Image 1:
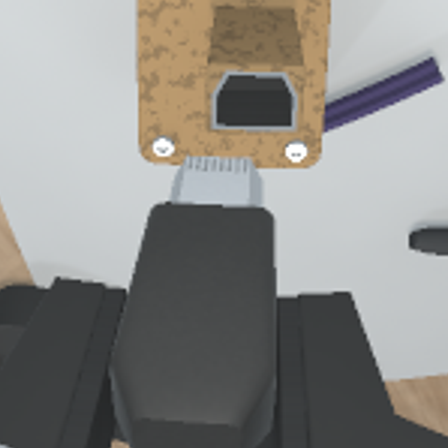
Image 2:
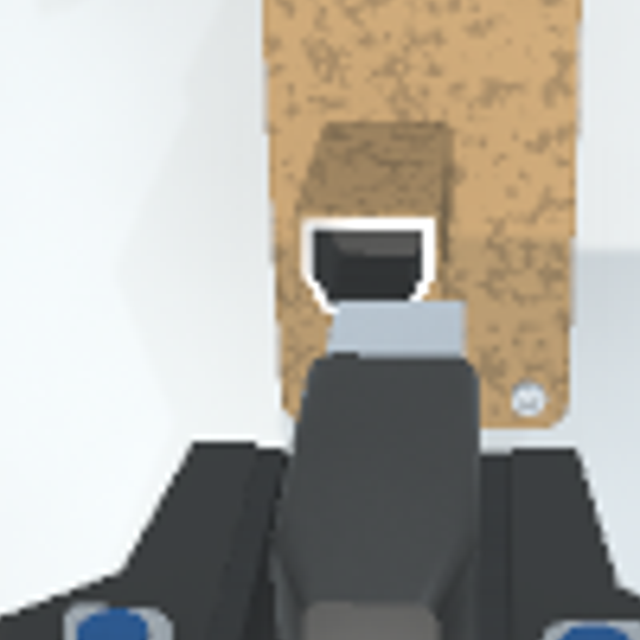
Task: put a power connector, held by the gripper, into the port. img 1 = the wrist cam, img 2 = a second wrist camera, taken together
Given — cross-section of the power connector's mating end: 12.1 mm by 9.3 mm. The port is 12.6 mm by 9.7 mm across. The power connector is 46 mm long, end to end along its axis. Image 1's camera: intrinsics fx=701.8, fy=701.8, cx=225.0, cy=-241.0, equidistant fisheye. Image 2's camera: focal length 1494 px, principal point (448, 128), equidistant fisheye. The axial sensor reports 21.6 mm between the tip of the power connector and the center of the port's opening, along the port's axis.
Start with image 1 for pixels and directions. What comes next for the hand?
Move the power connector 5 mm right and 2 mm toward the camera. Then push it straight in.
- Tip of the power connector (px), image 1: (218, 183)
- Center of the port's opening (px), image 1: (254, 101)
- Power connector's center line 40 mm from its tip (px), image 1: (192, 400)
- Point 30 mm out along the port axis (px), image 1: (254, 204)
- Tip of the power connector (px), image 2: (401, 342)
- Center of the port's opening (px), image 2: (368, 267)
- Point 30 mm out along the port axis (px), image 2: (342, 406)
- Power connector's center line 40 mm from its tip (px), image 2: (375, 599)
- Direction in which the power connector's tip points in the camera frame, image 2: [0.02, -0.34, 0.94]
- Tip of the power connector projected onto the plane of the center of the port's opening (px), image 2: (412, 248)
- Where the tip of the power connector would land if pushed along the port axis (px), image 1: (224, 112)
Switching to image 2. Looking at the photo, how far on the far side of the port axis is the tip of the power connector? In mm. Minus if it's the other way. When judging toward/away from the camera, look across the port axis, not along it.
-3
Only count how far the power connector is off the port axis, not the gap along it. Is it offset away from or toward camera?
Toward
